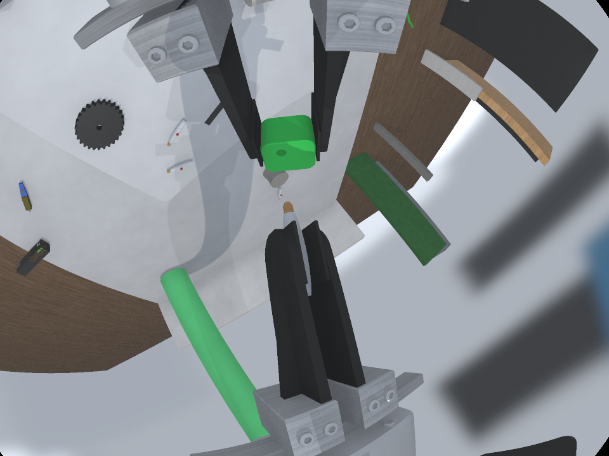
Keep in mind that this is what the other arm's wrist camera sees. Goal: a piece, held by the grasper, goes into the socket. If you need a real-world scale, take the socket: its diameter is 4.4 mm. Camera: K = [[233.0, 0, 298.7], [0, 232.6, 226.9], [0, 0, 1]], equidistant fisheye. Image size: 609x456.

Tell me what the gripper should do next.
Tilt the piece's tail end 6° to the left and 3° nearer to the camera, pivoting on its leading end. Shift the piece 1.2 mm to the left and 1.9 mm nearer to the camera. Then push it straight in.

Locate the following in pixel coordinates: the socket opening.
[281, 152]

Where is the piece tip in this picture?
[287, 202]

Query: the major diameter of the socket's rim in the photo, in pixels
10 px

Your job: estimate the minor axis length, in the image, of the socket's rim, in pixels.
6 px

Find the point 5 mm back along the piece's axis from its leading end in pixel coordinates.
[289, 214]

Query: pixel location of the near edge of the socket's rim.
[281, 149]

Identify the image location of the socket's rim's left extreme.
[276, 153]

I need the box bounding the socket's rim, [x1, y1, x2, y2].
[276, 149, 286, 156]

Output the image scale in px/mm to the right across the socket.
2.4

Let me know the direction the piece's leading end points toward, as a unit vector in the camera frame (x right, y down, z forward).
[-0.18, -0.94, 0.30]

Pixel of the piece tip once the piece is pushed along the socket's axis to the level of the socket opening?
[284, 155]

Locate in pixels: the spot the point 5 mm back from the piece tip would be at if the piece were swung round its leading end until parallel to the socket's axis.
[287, 214]

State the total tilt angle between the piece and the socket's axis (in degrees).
7°
